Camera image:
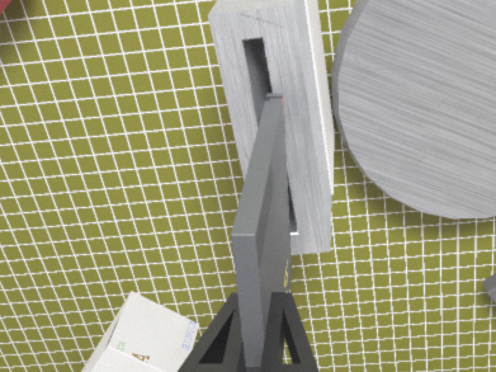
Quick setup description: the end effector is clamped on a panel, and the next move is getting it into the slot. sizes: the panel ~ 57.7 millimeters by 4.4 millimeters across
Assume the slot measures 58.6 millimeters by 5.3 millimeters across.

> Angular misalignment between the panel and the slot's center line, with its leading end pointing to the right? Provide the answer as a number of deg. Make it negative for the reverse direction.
0
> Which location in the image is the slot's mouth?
(272, 145)
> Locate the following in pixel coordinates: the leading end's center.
(280, 189)
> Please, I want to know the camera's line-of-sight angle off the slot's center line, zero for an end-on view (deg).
24 deg
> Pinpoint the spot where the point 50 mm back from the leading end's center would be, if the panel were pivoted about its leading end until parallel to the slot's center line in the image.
(265, 289)
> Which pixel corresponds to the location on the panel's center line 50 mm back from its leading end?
(265, 289)
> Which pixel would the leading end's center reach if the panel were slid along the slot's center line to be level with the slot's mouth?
(280, 188)
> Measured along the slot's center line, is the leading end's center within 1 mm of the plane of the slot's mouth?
Yes
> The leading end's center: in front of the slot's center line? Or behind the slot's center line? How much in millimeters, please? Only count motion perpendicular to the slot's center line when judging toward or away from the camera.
Behind, 13 mm
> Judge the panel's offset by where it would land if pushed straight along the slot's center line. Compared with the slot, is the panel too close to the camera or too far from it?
Too far
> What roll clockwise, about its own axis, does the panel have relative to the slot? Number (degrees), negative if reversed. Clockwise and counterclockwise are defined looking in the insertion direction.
+7
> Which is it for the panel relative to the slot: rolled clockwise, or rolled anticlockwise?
Clockwise
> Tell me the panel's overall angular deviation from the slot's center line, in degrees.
0 deg
